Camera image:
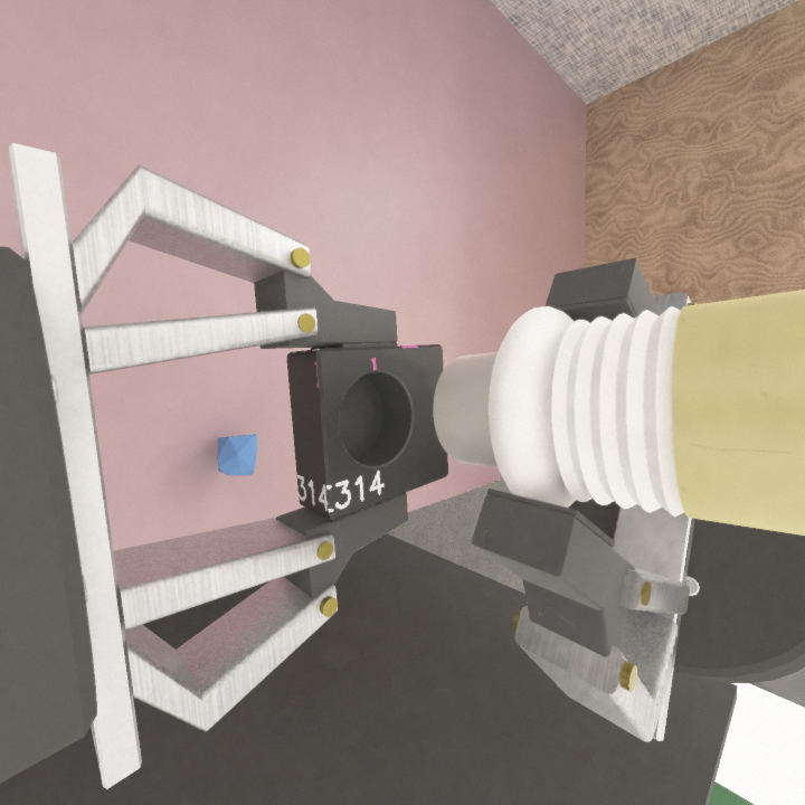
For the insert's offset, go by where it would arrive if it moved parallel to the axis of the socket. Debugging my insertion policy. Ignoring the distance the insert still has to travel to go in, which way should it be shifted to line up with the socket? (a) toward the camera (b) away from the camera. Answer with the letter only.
a
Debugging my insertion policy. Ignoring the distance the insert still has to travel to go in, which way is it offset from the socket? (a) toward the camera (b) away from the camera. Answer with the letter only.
b
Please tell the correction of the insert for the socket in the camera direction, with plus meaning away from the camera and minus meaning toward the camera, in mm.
-4.6 mm
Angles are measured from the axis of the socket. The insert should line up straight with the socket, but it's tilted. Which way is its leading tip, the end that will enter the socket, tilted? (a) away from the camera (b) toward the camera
b
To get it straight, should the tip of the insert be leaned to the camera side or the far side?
Lean it 4.2° to the far side.
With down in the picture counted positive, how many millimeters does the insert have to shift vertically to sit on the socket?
4.6 mm
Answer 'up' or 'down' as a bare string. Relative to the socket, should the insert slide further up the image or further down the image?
down
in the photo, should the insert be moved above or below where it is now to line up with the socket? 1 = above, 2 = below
2
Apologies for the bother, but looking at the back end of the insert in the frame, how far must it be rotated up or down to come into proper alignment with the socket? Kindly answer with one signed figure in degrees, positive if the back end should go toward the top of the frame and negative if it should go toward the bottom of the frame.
-3.2°
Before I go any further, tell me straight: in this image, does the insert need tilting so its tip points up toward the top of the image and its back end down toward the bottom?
Yes
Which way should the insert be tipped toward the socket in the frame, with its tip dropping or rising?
rising
